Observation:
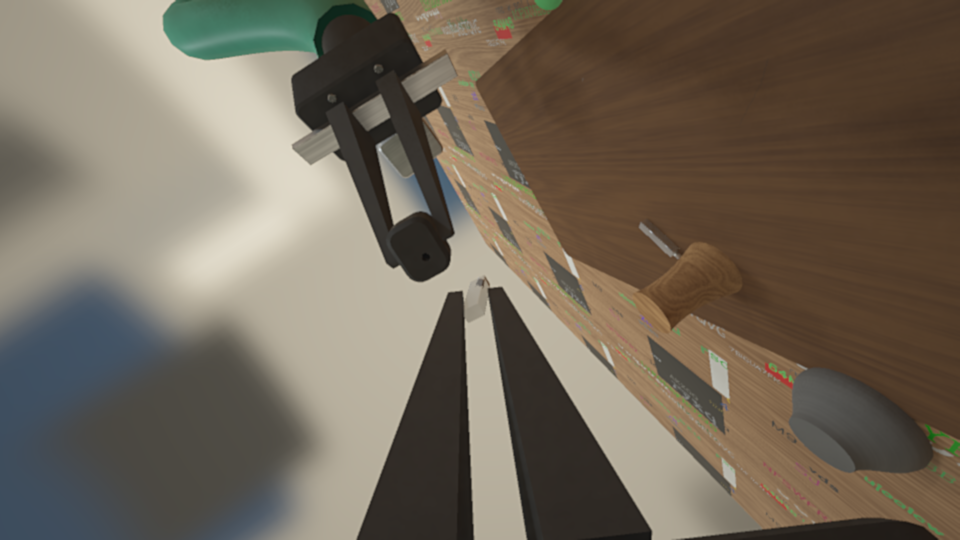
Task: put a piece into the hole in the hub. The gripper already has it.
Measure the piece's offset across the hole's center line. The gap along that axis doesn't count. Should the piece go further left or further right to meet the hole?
left

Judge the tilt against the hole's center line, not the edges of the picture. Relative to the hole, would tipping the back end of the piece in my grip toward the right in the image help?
Yes

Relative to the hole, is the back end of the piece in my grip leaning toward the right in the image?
No

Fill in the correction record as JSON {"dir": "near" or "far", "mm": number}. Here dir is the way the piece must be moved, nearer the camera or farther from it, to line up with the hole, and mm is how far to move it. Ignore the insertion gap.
{"dir": "near", "mm": 7}

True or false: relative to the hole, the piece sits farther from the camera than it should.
True
